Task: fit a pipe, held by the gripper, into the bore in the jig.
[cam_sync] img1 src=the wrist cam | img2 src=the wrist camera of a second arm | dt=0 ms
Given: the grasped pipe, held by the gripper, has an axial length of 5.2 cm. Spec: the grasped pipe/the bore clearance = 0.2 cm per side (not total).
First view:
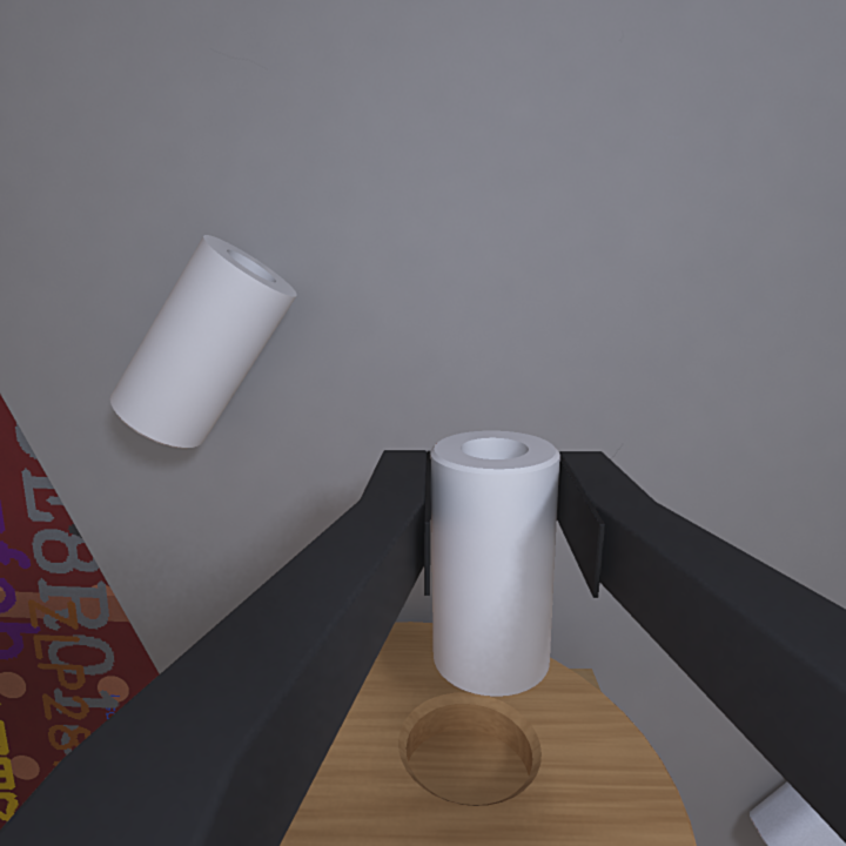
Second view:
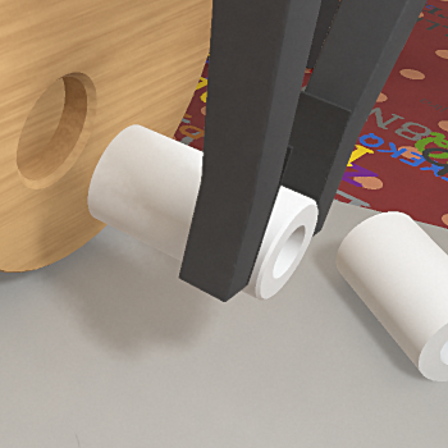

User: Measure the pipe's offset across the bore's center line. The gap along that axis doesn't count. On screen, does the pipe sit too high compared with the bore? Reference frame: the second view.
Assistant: No
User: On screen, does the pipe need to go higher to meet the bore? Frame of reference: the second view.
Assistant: Yes
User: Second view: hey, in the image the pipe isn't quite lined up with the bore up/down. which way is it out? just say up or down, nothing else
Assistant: down
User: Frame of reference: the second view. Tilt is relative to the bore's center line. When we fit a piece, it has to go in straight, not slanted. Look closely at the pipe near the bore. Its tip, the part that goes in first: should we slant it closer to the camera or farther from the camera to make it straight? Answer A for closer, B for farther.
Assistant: B
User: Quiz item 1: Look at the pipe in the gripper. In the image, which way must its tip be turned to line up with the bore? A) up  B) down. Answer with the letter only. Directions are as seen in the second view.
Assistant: A
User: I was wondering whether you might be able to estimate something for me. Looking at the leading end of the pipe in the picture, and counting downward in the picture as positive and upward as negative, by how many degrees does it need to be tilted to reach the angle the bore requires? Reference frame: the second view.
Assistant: -2°
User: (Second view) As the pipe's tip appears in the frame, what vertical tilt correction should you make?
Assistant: Tip tilted up
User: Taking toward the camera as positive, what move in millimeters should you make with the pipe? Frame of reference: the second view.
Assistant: -3.2 mm
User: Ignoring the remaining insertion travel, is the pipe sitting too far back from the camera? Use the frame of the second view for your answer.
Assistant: No.
